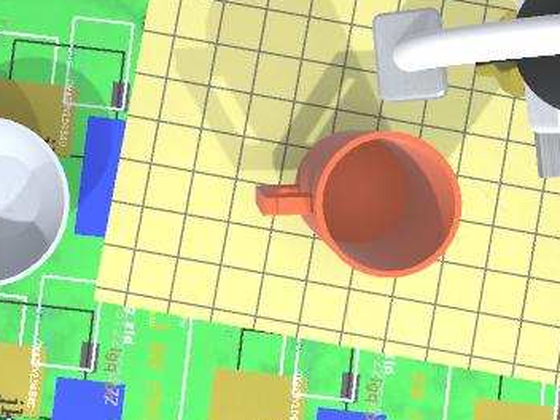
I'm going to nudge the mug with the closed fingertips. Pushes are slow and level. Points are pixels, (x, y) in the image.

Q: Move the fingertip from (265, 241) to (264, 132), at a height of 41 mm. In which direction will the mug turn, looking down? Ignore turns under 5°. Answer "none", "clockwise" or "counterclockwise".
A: clockwise
